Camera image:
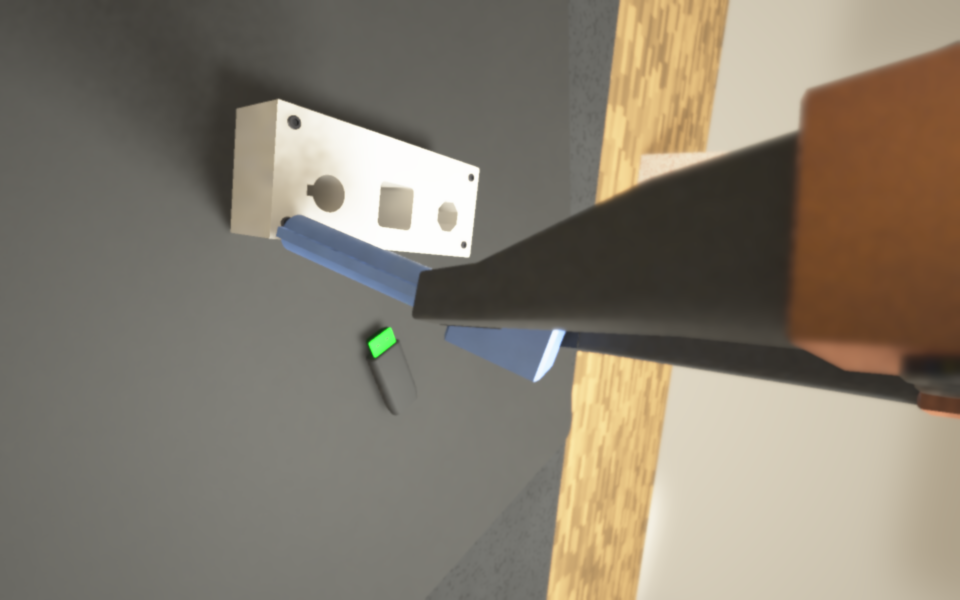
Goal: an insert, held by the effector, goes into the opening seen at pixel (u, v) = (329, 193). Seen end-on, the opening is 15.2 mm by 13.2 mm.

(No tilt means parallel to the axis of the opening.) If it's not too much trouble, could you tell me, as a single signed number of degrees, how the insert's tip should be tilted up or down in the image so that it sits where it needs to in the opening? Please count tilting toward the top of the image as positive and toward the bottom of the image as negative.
-14.9°
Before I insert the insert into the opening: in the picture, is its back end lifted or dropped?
Dropped
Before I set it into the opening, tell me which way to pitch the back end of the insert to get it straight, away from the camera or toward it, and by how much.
Toward the camera by 16.9°
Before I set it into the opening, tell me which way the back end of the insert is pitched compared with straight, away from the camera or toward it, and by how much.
Away from the camera by 16.9°
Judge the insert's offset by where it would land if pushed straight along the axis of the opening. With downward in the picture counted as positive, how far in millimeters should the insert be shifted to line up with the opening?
-14 mm
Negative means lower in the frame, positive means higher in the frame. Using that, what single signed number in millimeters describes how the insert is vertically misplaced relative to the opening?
-14 mm
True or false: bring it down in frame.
False
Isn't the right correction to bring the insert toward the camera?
No
